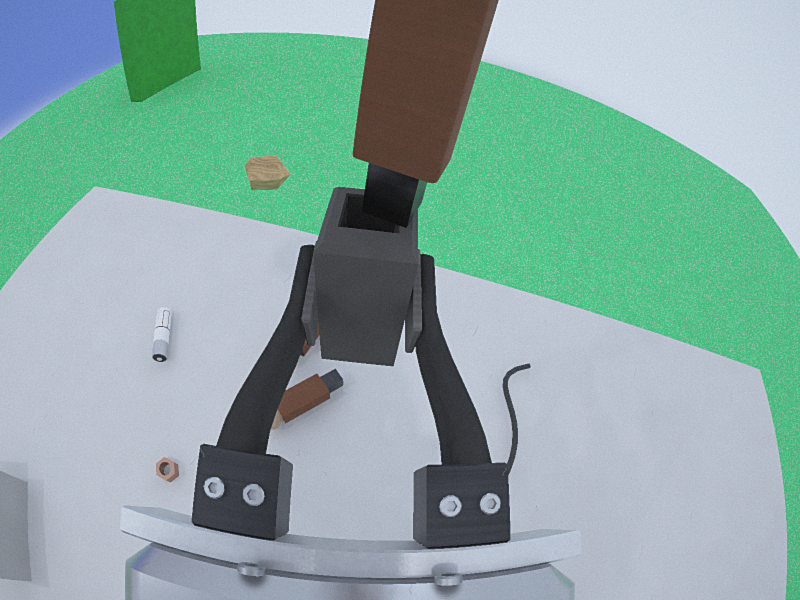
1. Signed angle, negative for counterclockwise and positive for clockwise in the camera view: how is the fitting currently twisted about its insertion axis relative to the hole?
18°
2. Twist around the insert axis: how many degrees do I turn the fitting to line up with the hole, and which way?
18°, counterclockwise
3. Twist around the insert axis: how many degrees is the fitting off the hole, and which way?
18°, clockwise
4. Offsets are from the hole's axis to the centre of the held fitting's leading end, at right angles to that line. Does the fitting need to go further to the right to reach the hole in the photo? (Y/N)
N
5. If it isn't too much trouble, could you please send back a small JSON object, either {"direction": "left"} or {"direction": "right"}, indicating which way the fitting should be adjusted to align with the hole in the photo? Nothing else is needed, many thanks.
{"direction": "left"}
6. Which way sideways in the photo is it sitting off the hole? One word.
right
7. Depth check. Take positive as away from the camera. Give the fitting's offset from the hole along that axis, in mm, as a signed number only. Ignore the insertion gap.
+2
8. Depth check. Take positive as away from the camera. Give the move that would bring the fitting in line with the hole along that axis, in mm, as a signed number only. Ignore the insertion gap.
-2
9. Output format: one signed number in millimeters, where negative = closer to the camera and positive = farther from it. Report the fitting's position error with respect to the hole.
2
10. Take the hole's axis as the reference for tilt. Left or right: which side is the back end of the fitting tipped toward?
Right
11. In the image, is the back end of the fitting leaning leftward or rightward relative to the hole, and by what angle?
Rightward, 3°
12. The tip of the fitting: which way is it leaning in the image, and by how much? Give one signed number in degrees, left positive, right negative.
3°
